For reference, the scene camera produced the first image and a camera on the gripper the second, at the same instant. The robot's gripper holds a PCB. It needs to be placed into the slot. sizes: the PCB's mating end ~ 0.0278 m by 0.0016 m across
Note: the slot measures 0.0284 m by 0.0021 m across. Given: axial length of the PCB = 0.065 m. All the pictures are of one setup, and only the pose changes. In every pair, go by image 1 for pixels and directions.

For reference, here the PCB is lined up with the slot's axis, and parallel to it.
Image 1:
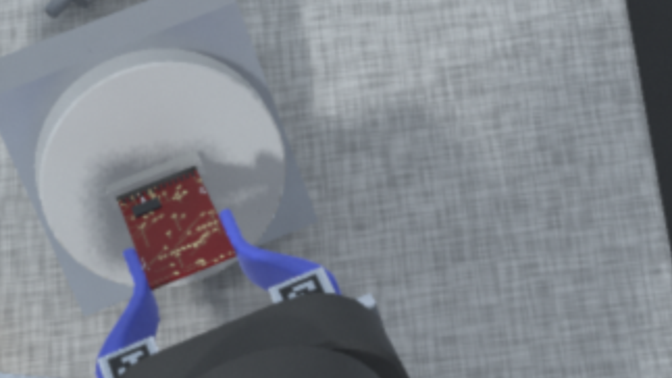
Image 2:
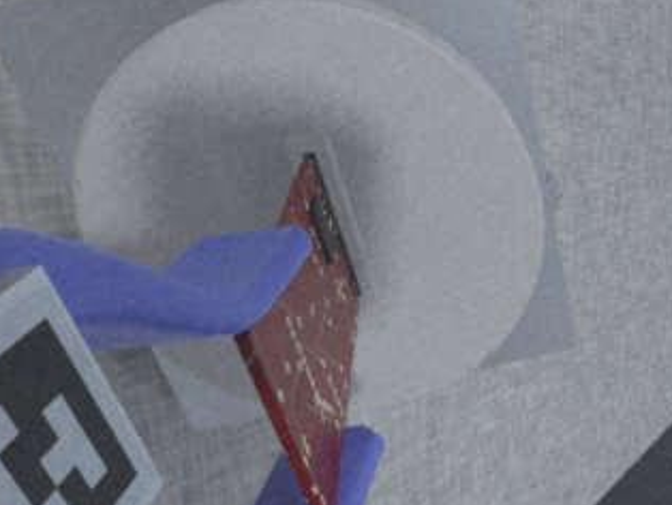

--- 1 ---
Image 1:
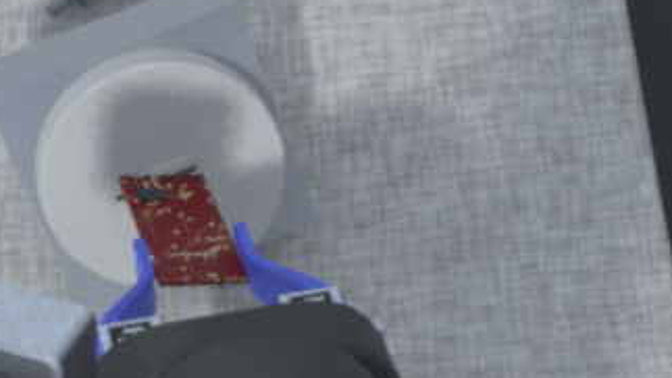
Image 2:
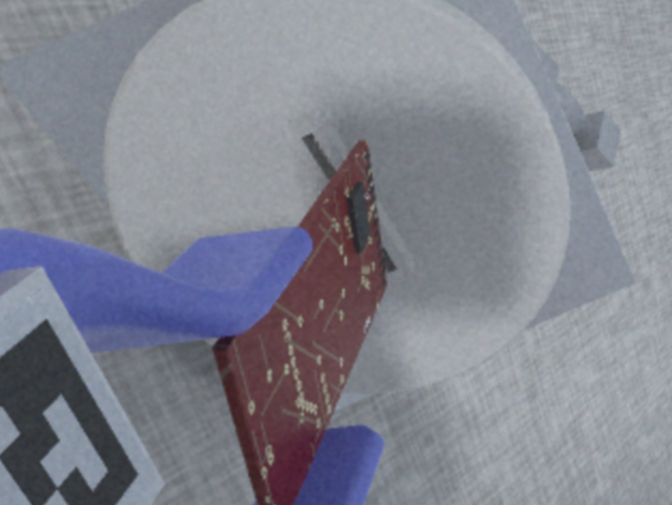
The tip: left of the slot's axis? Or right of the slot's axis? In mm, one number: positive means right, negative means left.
2
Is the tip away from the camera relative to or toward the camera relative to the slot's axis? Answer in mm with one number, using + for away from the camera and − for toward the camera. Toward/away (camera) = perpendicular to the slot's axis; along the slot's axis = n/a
-4
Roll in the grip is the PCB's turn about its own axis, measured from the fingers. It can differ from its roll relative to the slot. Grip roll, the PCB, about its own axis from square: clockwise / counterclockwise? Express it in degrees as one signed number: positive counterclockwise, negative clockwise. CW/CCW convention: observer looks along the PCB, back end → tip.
-10
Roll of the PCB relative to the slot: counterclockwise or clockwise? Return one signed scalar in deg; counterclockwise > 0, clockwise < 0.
-24

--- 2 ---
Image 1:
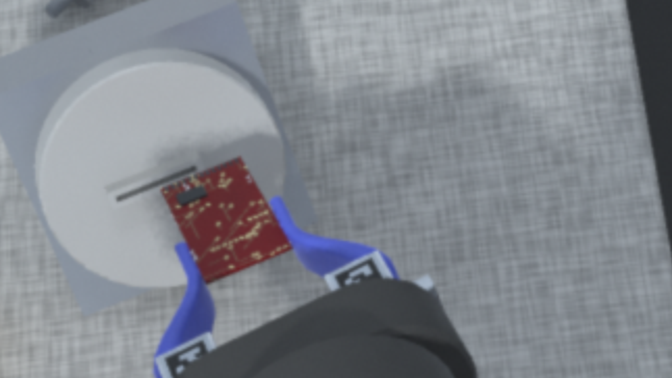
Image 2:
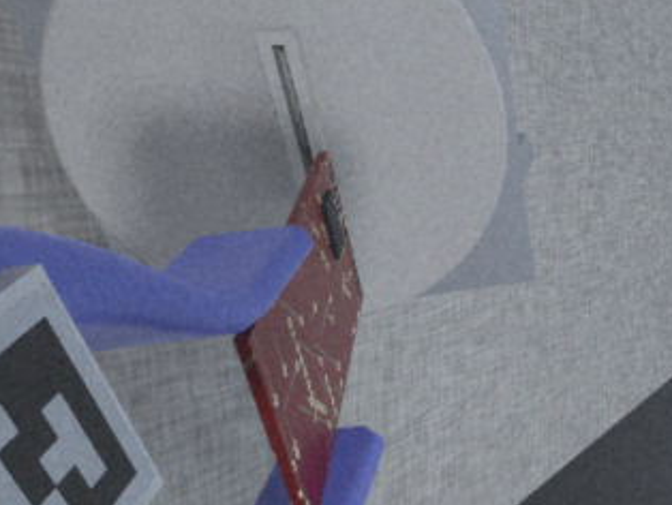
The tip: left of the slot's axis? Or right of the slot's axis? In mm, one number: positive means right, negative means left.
14
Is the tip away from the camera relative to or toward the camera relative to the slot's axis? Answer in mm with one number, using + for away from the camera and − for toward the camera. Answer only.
-5
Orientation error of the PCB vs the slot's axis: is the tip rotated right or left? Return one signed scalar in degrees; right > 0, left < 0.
-1
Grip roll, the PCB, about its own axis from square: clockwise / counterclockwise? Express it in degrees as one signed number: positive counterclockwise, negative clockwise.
-5
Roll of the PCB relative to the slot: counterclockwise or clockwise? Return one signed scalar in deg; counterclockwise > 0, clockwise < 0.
-1

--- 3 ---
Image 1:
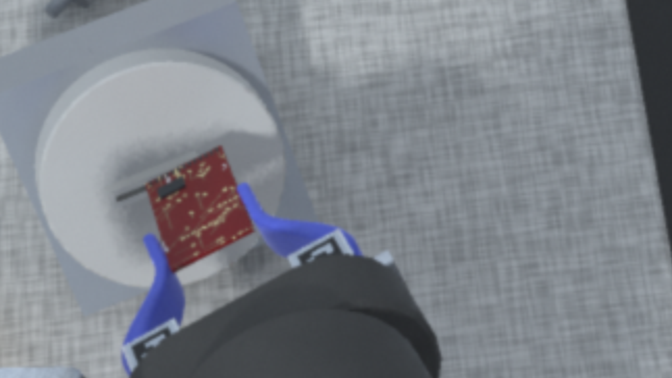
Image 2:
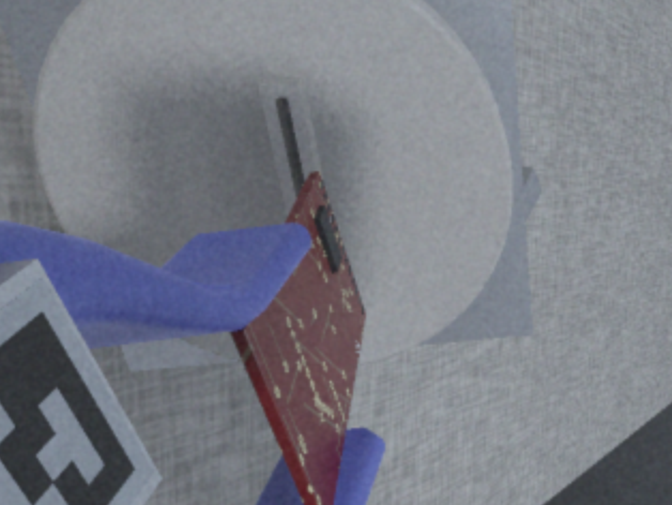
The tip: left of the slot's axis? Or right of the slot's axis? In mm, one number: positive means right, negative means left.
10
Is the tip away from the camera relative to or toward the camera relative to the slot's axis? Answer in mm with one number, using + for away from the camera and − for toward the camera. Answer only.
-6
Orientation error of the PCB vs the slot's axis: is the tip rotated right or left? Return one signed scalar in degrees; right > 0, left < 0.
2
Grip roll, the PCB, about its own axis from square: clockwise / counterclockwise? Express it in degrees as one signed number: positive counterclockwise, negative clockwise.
0
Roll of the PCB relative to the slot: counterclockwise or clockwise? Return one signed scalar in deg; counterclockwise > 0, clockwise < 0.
7

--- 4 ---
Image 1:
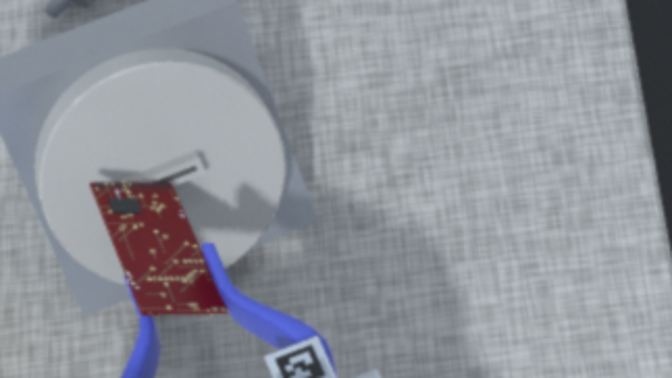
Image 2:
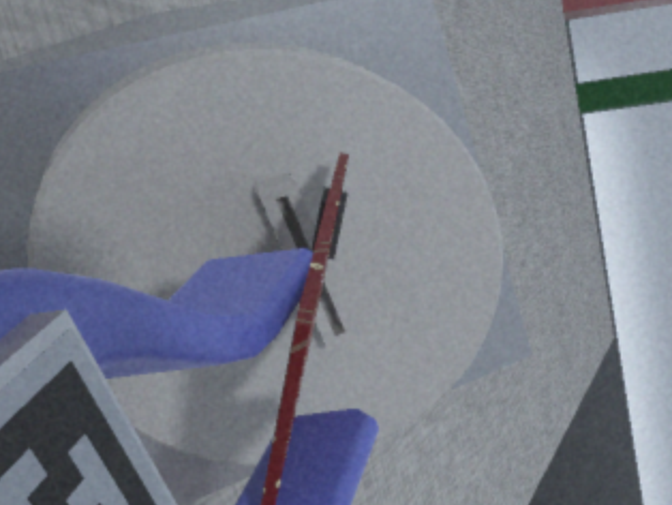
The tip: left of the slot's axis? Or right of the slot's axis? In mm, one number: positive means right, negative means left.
-8
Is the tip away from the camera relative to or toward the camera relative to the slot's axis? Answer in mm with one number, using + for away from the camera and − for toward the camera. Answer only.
-5
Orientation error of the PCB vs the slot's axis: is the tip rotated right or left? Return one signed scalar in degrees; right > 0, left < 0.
-1
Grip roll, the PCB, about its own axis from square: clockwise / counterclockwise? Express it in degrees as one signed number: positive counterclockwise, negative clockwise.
-27
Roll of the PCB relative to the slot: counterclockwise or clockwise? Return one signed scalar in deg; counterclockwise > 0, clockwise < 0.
-30
